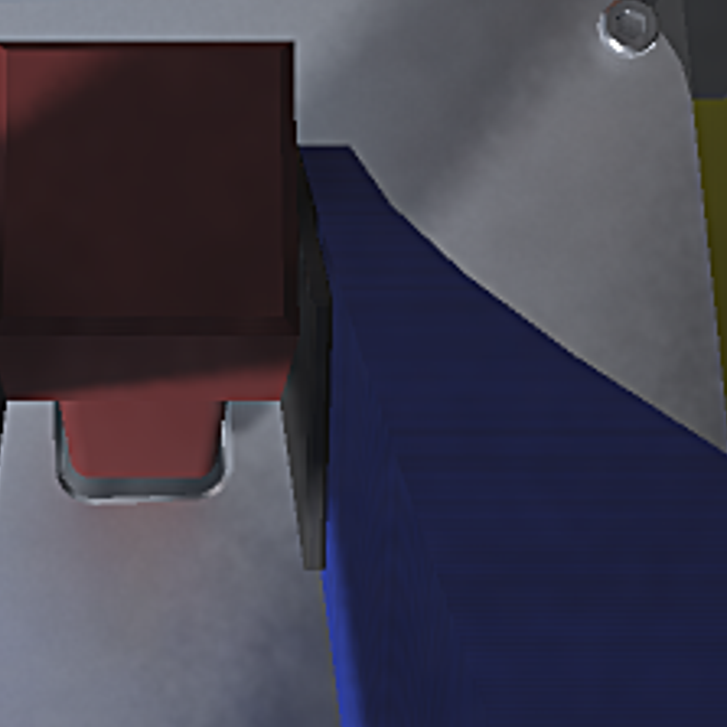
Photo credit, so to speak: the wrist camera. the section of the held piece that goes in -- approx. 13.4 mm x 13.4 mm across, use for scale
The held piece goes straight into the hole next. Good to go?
Not yet. Turn the held piece 2.6 degrees counterclockwise, as seen from its tail end. Then slide it straight in.
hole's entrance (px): (142, 414)
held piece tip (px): (143, 405)
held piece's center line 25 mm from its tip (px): (143, 348)
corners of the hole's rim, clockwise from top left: (57, 337), (219, 330), (228, 491), (63, 499)
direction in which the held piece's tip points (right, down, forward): [0.00, 0.25, 0.97]
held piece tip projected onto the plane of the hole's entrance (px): (143, 414)
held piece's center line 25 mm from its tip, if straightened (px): (143, 348)
